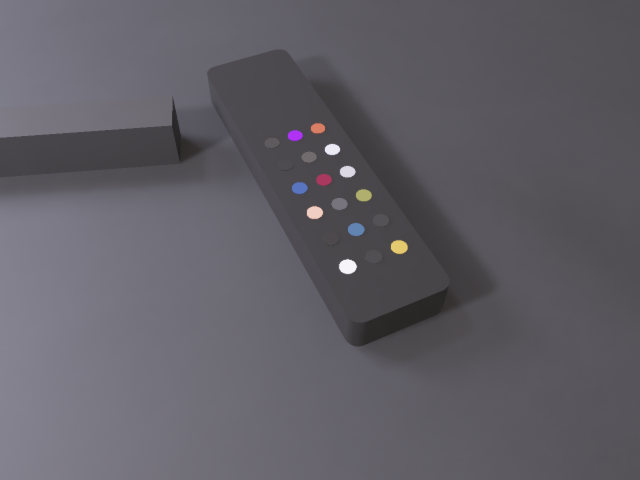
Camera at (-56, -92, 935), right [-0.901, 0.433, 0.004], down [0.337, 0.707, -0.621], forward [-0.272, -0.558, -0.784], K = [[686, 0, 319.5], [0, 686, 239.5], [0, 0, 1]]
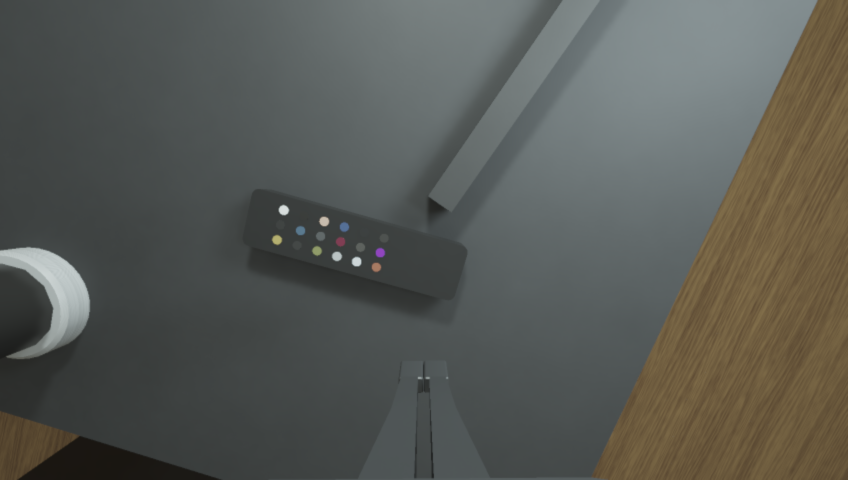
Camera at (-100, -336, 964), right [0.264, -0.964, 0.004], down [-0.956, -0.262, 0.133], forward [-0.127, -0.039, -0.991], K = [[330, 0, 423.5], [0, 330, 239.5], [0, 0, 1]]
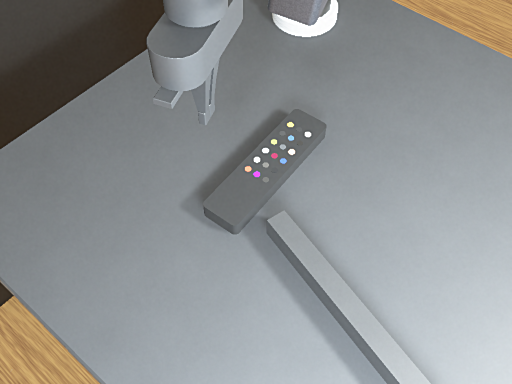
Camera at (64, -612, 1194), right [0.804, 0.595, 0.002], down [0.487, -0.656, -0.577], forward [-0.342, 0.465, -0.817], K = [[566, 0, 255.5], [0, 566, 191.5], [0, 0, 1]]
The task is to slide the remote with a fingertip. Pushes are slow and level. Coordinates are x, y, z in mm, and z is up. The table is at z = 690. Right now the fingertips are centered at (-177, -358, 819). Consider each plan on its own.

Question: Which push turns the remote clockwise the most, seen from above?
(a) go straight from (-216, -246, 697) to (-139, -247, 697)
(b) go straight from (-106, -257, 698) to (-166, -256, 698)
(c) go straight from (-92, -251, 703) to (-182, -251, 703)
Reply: (a)

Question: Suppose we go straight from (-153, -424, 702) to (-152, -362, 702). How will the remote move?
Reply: It slides along with almost no turn.
